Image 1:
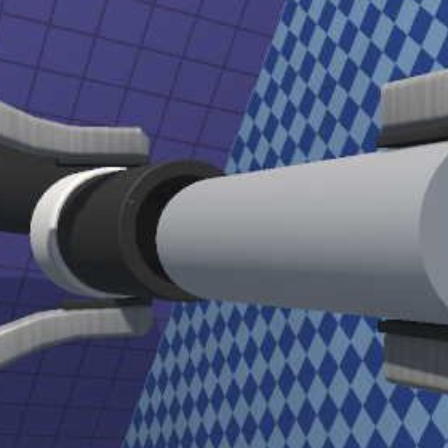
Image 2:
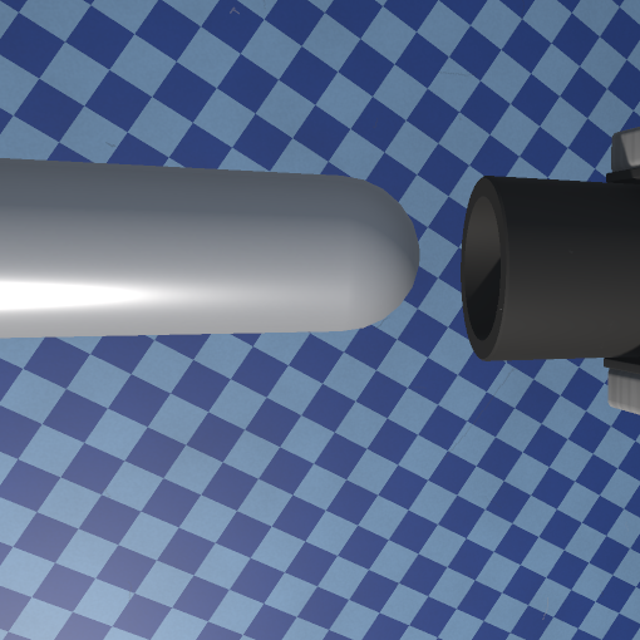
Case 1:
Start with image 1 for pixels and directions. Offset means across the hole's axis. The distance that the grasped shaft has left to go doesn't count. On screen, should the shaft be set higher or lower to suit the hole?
higher

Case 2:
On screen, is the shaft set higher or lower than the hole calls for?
lower

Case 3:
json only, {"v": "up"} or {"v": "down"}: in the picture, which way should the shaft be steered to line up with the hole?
{"v": "up"}

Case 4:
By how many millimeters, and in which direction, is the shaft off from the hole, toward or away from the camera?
2.9 mm toward the camera

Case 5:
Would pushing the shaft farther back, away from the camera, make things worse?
No

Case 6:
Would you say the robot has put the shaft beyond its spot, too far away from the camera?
No
